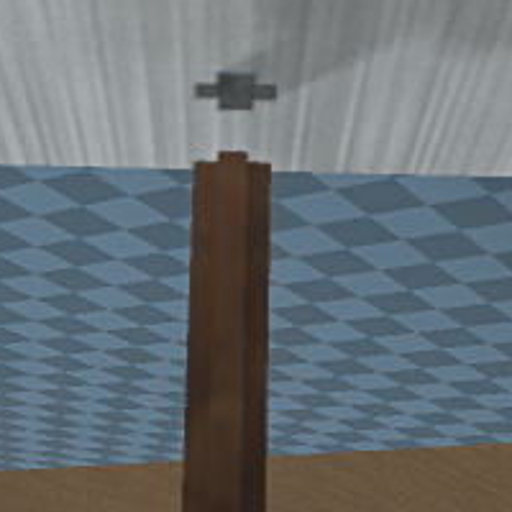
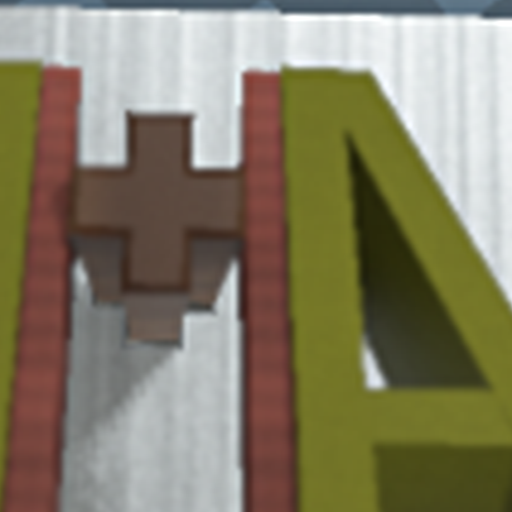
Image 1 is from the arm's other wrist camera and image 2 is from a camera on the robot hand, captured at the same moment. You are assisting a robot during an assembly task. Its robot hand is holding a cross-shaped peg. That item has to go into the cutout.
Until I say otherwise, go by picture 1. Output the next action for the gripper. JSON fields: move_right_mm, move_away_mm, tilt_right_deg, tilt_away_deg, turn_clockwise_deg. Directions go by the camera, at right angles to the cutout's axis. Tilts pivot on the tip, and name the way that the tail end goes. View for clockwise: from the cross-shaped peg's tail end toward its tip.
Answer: {"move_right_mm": 0.2, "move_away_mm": 0.2, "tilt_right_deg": 0, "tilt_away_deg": 0, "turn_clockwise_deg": 0}
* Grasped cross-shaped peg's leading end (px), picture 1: [232, 165]
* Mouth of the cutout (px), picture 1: [235, 93]
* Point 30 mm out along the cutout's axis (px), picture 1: [229, 379]
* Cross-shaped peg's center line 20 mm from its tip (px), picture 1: [227, 359]
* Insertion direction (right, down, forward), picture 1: [0.02, -0.95, 0.33]
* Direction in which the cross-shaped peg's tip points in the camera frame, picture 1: [0.02, -0.95, 0.33]
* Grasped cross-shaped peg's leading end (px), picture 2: [156, 278]
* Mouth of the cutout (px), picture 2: [153, 282]
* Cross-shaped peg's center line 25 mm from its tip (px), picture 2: [156, 253]
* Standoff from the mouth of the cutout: 8.1 mm
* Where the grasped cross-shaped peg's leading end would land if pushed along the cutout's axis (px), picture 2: [156, 284]
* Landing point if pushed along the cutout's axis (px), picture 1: [233, 92]
